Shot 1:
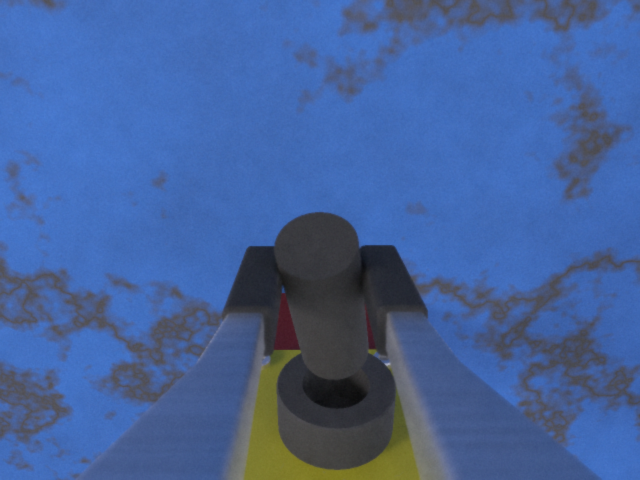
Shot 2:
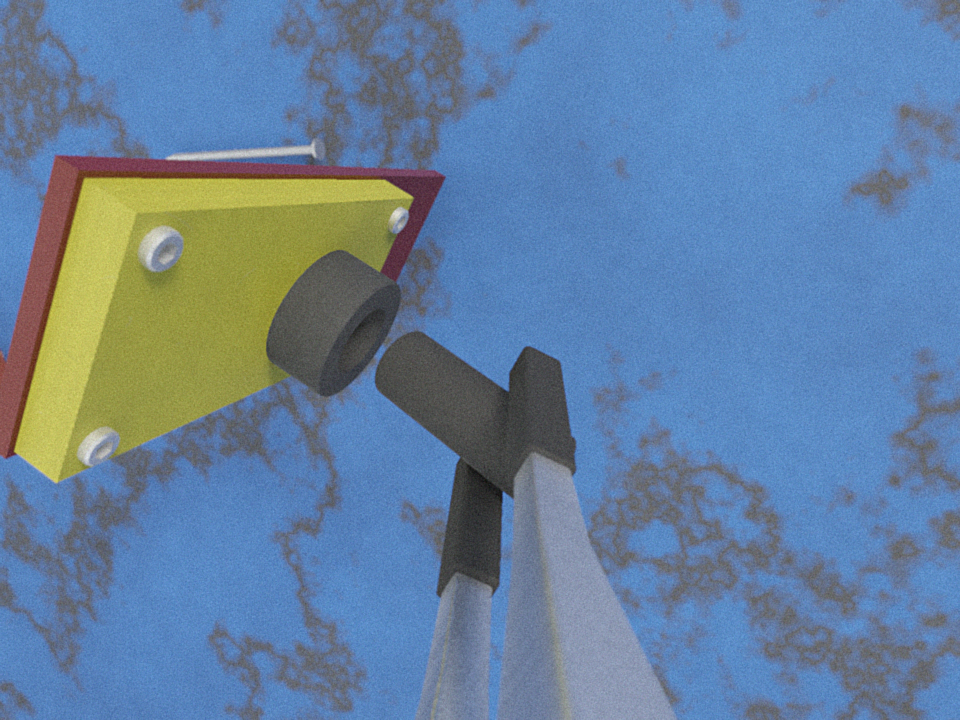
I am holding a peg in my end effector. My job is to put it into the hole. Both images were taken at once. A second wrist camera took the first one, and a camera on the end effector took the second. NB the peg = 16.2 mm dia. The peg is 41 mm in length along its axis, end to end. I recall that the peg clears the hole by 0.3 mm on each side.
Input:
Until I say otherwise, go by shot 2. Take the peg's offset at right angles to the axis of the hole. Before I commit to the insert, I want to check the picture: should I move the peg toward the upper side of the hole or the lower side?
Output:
Move it toward the lower side in the picture.
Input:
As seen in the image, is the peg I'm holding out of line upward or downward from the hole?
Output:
upward
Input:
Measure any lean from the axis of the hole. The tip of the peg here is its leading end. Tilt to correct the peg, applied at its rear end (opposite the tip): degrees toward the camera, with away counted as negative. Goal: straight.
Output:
-21°
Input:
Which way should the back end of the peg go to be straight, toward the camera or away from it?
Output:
Away from the camera, by 21°.
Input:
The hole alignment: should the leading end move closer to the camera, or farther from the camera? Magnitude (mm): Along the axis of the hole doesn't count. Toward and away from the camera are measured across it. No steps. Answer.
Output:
Closer, 0.7 mm
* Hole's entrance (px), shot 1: (336, 383)
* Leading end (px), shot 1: (334, 348)
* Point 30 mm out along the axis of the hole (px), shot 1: (338, 284)
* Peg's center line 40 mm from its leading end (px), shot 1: (316, 248)
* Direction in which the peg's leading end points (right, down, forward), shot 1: [0.11, 0.61, 0.79]
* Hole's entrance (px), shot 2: (362, 340)
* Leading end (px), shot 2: (403, 363)
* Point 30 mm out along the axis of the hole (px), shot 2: (476, 415)
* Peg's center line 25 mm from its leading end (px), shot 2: (486, 425)
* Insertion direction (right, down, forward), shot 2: [-0.83, -0.53, 0.15]
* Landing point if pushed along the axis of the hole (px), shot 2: (364, 338)
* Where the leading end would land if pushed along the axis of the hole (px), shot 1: (334, 380)
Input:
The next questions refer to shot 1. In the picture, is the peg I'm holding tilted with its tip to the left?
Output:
No
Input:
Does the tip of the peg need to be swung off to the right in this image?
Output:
No.
